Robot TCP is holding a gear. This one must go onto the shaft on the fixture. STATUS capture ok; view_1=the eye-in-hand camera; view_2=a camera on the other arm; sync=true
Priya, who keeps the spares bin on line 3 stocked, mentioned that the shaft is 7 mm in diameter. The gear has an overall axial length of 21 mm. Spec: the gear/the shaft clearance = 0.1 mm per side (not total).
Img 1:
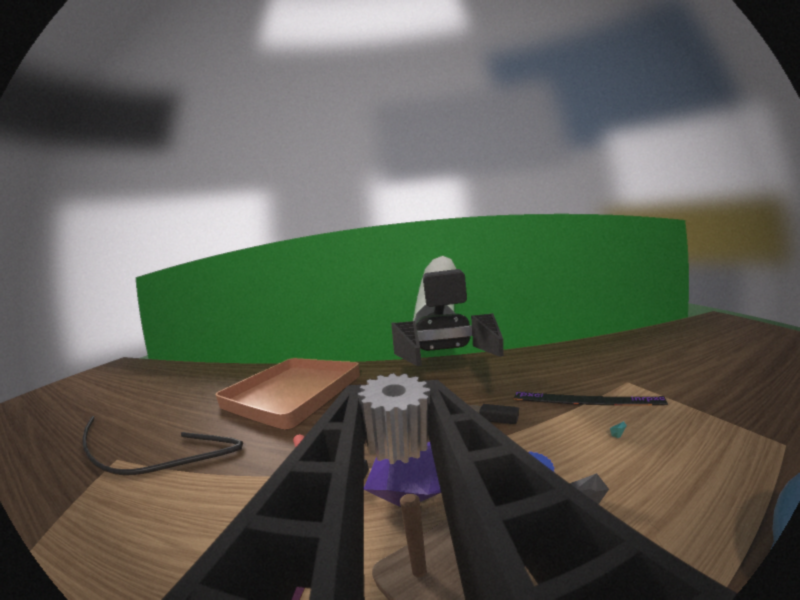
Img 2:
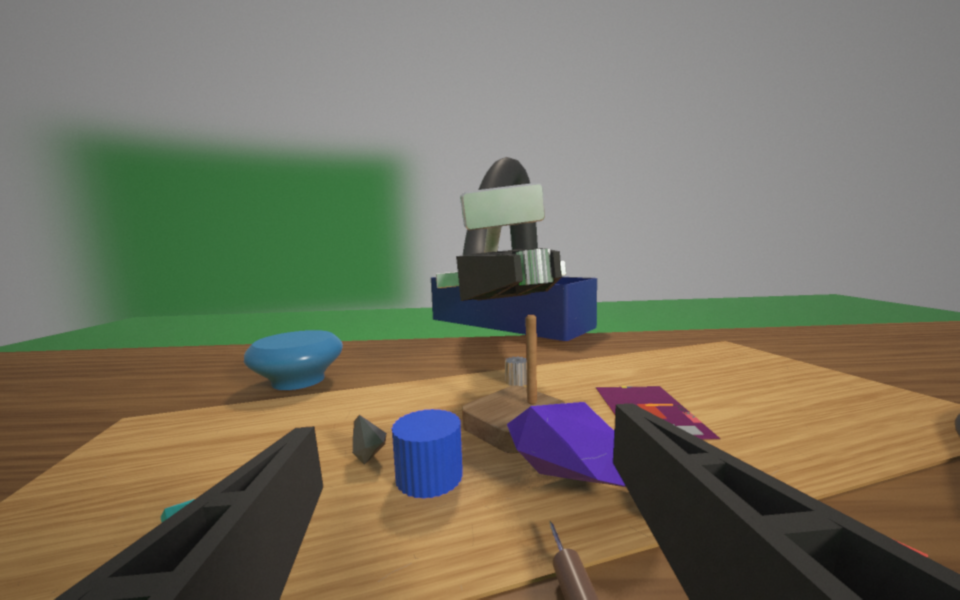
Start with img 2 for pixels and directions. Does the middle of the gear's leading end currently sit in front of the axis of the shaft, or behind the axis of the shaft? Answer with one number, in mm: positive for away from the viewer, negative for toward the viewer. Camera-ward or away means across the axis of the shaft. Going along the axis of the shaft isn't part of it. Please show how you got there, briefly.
Img 2: bottom at [535, 283], shaft at [530, 315]
Img 1: bottom at [396, 441], shaft at [409, 498]
Let g be the gap along the axis, d the offset away from img 2's camera, and s the offset to the right in img 2
s ≈ 3.6 mm
In img 2 it looks 20.7 mm out along the axis: 0.98 g + 0.19 d = 20.7
In img 1 it looks 19.8 mm out along the axis: 0.68 g - 0.7 d + 0.21 s = 19.8
Solving: g = 22.2 mm, d = -5.6 mm
Answer: -5.6
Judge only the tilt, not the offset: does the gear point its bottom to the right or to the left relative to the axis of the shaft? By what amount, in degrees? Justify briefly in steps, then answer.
Bottom at [535, 283]
20 mm back along its center line: [532, 252]
If it were straight, that would be at [535, 252]
The difference has a component of 2.7 px to the left
At about 1.58 px/mm, that's 2.7 / 1.58 = 1.7 mm
Its back end leans asin(1.7 / 20) = 5° that way, so its bottom points to the right
Answer: 5 degrees right
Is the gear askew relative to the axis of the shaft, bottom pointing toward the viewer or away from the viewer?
Toward
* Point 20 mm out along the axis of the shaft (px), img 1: [404, 457]
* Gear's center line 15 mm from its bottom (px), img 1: [394, 406]
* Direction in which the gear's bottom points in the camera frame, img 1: [0.04, 0.97, 0.23]
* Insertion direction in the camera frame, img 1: [0.10, 0.99, 0.11]
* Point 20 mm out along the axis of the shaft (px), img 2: [530, 285]
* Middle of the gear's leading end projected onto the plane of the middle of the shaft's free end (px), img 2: [536, 317]
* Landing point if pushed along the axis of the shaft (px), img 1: [403, 487]
